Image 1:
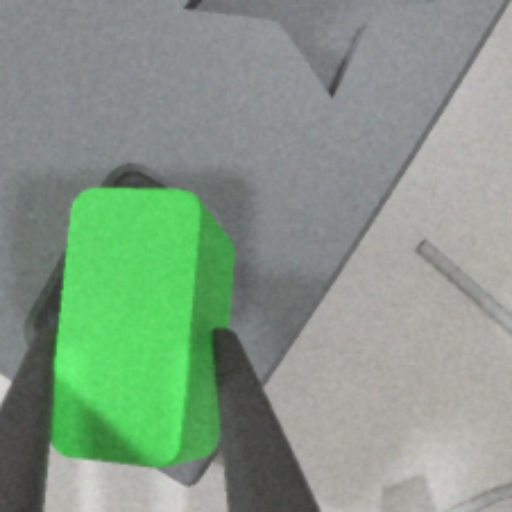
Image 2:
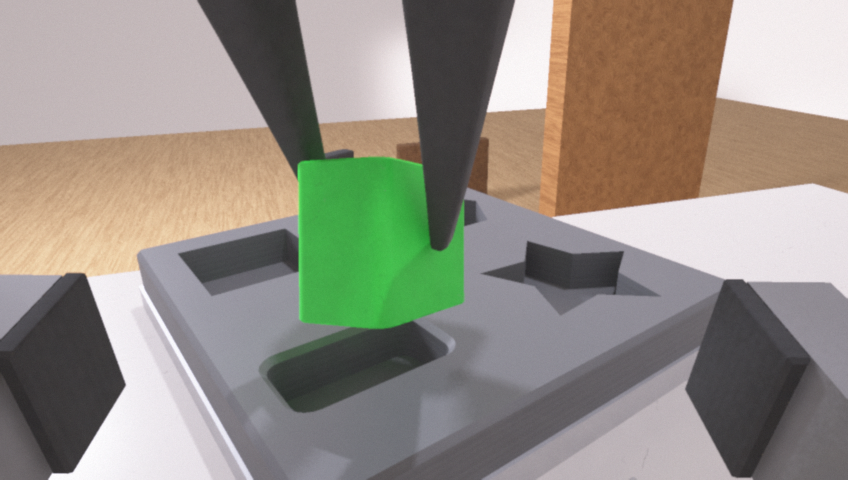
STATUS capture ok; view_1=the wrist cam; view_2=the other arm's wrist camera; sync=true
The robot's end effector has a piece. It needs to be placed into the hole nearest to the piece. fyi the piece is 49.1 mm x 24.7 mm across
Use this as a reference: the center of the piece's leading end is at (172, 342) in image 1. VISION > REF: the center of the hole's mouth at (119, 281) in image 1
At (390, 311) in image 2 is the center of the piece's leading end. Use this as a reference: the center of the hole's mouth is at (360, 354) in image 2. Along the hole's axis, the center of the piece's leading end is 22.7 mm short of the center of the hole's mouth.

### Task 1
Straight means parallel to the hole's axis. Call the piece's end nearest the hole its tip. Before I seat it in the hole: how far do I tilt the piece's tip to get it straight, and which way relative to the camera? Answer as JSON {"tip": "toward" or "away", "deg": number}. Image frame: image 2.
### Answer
{"tip": "away", "deg": 21}

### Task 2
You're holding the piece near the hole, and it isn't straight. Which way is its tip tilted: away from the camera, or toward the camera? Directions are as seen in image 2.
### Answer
toward

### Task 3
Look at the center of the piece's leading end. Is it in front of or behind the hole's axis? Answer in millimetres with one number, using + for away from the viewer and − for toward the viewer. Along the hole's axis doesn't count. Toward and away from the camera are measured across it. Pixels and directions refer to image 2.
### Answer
-15.2

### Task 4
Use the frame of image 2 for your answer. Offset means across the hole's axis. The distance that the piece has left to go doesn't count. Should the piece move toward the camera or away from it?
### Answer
away

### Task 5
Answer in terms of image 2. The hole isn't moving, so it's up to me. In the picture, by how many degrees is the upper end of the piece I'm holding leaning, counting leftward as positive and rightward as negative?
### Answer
-3°

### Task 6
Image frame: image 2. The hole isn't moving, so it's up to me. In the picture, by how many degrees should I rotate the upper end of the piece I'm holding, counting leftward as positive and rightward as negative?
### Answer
3°

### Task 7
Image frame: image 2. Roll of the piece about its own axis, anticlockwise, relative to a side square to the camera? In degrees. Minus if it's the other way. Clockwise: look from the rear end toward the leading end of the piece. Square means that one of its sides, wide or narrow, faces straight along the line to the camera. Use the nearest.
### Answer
-29

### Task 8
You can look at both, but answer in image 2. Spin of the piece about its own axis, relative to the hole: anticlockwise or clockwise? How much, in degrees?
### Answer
Anticlockwise, 29 degrees

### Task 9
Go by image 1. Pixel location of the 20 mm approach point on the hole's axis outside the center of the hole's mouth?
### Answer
(104, 298)

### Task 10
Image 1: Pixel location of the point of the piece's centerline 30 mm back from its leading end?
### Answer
(134, 327)

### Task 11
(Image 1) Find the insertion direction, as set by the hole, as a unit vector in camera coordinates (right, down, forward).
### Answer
[0.14, -0.27, 0.95]

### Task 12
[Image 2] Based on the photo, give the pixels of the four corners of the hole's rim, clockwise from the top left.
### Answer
(259, 363), (406, 310), (456, 345), (298, 413)

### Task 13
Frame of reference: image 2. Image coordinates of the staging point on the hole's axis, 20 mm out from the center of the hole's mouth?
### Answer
(356, 295)

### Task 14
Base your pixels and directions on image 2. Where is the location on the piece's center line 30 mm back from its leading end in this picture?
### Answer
(389, 195)

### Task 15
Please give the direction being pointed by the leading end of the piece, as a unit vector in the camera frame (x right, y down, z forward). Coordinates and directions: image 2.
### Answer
[0.00, 1.00, 0.02]

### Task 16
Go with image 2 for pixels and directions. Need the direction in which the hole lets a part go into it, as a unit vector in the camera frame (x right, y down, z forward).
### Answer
[0.01, 0.93, 0.38]

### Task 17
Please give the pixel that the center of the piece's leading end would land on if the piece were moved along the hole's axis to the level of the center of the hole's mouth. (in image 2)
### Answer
(393, 383)

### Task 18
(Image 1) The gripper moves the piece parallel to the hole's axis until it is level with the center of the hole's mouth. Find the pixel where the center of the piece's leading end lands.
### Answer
(181, 318)

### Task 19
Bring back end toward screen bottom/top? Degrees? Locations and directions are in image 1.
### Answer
Toward screen bottom, 19°

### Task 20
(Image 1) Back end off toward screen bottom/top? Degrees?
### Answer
Toward screen top, 19°

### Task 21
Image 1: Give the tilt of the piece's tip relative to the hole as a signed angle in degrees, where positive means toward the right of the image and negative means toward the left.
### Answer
+8°

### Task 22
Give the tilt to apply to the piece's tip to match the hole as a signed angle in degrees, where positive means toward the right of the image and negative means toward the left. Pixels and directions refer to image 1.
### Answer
-8°
